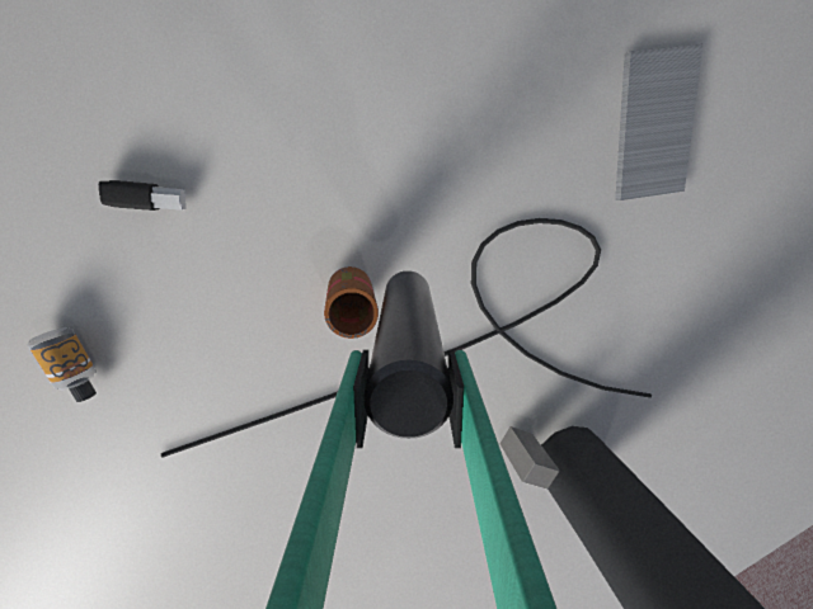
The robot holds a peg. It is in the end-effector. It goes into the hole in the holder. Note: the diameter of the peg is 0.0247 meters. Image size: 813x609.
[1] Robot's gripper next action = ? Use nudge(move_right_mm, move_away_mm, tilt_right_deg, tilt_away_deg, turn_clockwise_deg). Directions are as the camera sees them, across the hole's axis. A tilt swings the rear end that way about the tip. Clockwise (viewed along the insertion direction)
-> nudge(-33.5, 5.5, 9, 3, 0)
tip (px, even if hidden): [407, 291]
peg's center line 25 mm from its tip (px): [407, 305]
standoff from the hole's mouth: 5.6 mm
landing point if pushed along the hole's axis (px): [405, 288]
